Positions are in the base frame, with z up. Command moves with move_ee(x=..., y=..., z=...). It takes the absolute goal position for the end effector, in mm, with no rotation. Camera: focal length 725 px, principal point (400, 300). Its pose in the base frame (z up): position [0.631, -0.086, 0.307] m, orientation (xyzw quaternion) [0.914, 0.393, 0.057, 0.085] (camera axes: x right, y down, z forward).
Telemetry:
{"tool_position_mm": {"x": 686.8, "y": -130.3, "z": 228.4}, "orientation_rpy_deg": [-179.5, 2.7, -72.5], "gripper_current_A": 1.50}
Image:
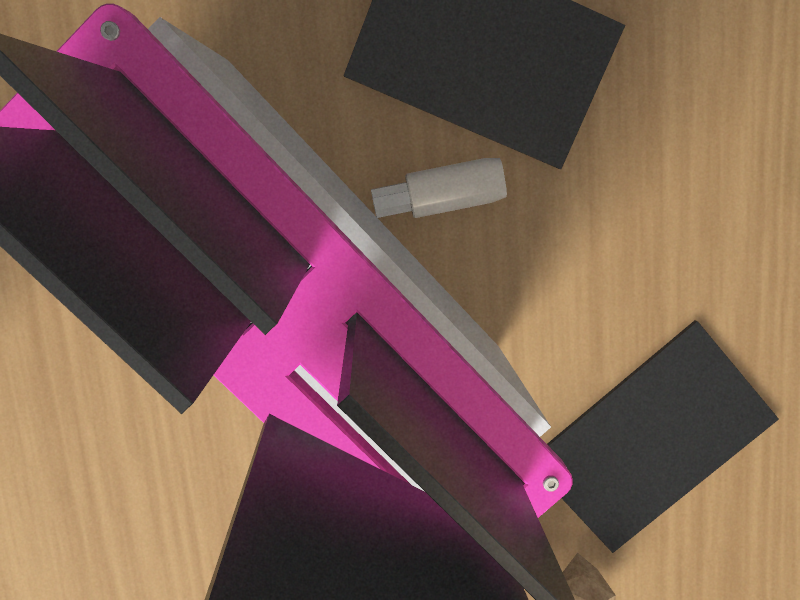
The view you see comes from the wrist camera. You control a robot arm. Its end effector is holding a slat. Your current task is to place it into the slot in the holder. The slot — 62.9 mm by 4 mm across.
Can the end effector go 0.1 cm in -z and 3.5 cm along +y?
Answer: move_ee(x=686.8, y=-95.3, z=227.4)

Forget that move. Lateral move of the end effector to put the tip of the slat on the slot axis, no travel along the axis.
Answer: move_ee(x=686.8, y=-130.3, z=228.4)
